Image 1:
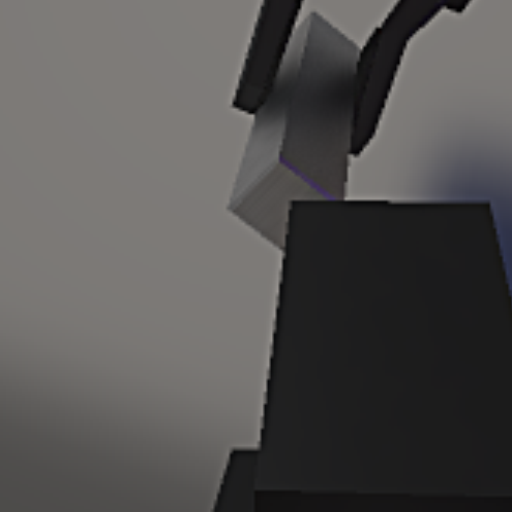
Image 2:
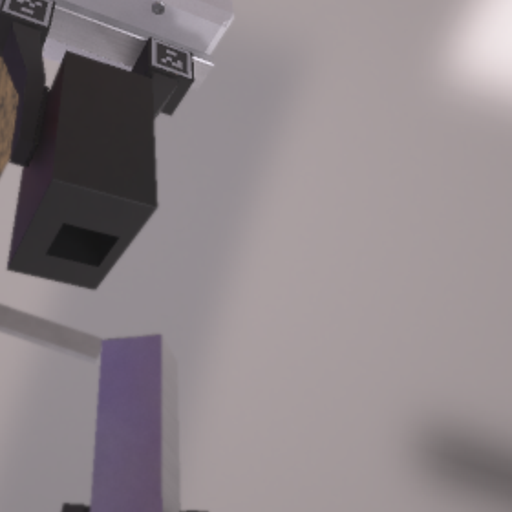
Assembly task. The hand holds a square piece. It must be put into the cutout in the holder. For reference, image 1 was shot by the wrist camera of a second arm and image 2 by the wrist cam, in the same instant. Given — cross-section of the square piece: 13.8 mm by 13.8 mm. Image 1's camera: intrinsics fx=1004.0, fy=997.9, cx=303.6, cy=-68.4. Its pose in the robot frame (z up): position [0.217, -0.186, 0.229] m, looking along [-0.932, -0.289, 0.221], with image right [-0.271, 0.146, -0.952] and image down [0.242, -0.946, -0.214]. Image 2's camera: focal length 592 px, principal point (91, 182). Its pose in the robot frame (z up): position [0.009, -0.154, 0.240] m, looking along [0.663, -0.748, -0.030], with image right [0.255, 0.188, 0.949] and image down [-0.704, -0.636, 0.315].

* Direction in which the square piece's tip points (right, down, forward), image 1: [-0.09, 0.28, -0.95]
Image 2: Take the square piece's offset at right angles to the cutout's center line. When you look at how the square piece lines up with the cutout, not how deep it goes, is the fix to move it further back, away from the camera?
No
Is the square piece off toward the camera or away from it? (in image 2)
away
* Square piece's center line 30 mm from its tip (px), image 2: (137, 491)
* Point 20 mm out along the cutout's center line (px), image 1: (373, 254)
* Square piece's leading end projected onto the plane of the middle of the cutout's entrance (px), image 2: (139, 251)
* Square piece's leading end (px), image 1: (284, 209)
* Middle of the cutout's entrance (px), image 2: (81, 246)
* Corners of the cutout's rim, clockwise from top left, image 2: (63, 222), (119, 237), (98, 267), (45, 254)
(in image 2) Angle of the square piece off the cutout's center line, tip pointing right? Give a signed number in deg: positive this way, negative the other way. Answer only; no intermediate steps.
2
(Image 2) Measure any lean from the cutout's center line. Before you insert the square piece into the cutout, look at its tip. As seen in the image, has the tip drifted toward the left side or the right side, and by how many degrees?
The right side, 2 degrees
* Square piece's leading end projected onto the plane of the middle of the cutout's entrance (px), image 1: (270, 315)
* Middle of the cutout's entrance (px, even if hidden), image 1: (375, 339)
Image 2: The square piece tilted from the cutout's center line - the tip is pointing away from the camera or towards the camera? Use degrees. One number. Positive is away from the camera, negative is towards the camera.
1
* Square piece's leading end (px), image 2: (140, 348)
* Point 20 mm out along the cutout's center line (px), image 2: (77, 316)
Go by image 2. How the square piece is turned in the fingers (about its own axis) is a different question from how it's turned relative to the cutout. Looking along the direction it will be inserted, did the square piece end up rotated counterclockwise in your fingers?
Yes
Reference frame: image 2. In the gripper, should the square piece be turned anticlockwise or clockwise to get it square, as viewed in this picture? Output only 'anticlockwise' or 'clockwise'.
clockwise
